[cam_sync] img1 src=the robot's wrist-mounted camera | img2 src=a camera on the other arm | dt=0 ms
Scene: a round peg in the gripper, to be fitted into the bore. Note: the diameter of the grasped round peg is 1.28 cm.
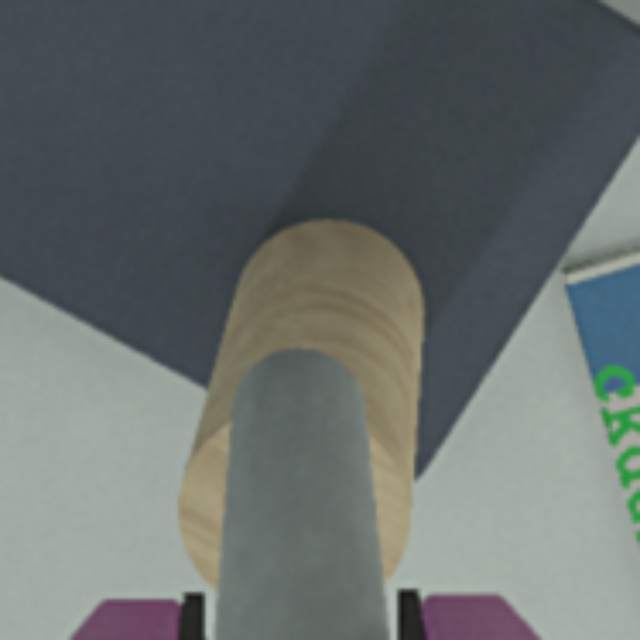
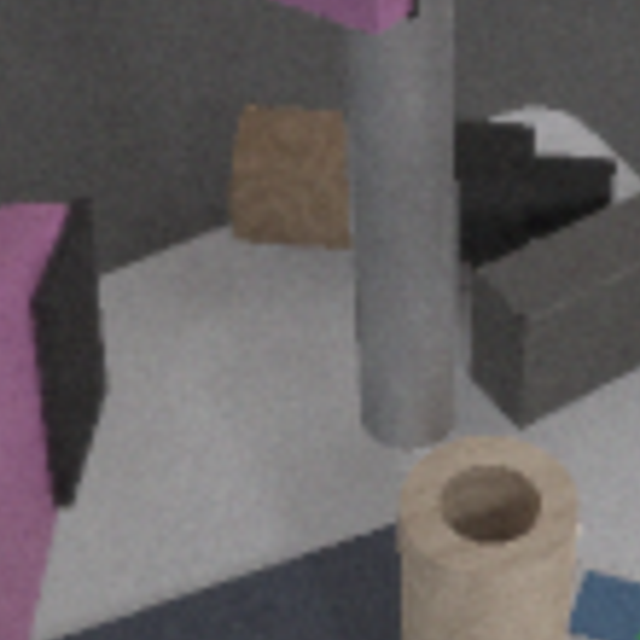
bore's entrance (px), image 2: (489, 503)
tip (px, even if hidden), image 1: (298, 411)
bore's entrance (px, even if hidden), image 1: (293, 517)
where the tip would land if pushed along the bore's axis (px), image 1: (302, 388)
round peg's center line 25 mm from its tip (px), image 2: (404, 270)
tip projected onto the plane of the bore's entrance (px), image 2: (409, 451)
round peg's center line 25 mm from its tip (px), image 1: (299, 497)
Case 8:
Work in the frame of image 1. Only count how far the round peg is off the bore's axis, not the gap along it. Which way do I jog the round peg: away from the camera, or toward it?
away
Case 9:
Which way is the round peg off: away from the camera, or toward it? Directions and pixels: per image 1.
toward
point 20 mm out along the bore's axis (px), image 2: (494, 400)
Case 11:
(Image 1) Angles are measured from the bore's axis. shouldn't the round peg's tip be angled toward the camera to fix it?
yes
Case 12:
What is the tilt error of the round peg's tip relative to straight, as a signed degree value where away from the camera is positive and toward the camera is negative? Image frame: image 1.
+6°
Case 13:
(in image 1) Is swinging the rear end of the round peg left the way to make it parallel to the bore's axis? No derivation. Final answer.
yes
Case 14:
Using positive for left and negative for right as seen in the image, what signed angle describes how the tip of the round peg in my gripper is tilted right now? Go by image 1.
3°
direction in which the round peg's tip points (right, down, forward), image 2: [0.03, 0.76, 0.64]
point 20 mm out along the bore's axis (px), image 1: (278, 606)
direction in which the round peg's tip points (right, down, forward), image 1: [0.00, -0.44, 0.90]
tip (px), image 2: (409, 421)
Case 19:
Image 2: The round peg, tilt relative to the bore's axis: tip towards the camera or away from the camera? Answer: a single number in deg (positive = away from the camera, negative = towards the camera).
-6
